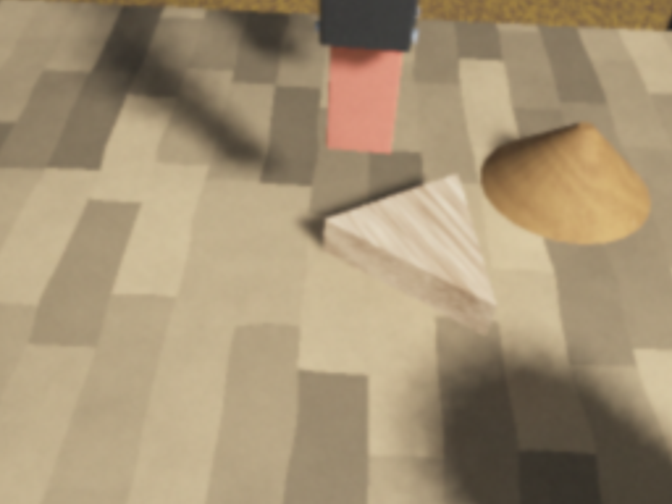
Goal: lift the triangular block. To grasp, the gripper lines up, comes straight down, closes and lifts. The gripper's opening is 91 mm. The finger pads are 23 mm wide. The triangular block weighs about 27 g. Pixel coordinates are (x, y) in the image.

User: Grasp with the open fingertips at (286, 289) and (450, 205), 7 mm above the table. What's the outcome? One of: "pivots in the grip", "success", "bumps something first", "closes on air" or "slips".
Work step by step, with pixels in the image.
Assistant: Way in: a finger hits the triangular block at (446, 178).
Answer: bumps something first
